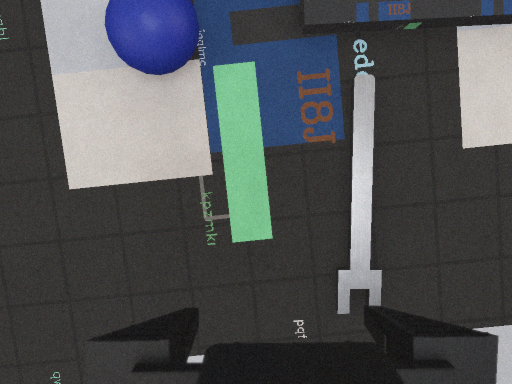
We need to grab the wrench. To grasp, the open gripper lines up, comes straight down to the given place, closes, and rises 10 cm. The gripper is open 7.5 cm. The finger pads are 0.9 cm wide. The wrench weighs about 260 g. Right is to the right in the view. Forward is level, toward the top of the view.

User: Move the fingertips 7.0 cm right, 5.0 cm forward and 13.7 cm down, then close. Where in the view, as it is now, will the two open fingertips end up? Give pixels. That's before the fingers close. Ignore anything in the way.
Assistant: (310, 184) and (403, 183)

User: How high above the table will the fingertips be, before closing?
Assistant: 0.6 cm

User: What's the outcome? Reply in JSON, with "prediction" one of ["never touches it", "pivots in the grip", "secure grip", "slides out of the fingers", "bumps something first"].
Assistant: {"prediction": "secure grip"}
